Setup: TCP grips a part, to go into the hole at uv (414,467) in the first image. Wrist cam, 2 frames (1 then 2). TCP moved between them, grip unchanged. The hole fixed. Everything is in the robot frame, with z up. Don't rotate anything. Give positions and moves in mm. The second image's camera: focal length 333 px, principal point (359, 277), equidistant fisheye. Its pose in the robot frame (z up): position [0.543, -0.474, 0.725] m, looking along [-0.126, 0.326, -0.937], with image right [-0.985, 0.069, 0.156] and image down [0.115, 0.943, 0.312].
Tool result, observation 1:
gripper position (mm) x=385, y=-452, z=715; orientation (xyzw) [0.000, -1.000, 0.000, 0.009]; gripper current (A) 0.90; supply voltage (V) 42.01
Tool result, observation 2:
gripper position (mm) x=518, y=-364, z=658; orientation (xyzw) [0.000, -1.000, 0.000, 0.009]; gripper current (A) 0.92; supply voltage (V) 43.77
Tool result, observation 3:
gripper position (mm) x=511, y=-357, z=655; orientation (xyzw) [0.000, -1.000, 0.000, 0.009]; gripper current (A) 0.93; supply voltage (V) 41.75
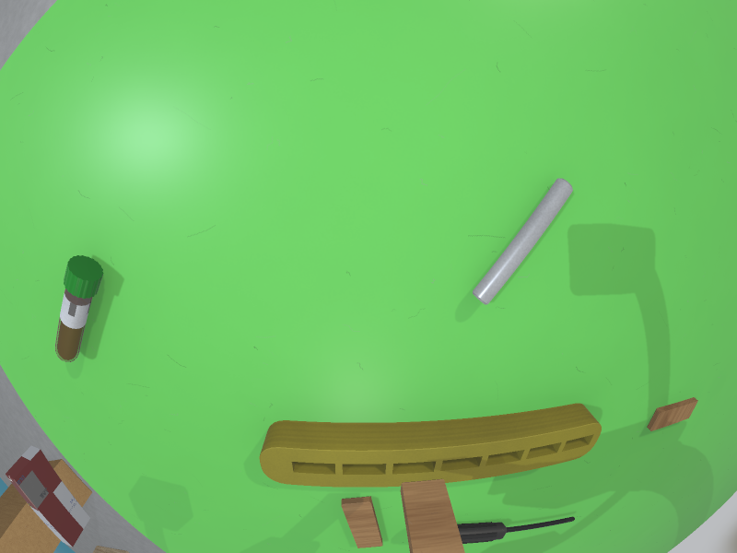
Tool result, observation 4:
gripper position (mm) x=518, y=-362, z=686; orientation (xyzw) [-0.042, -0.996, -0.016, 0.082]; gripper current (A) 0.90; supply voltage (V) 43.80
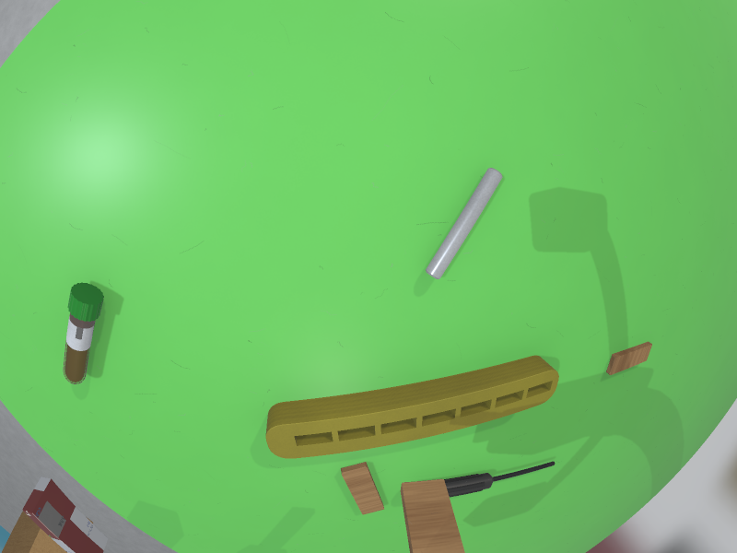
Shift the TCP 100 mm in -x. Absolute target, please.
x=418, y=-362, z=686
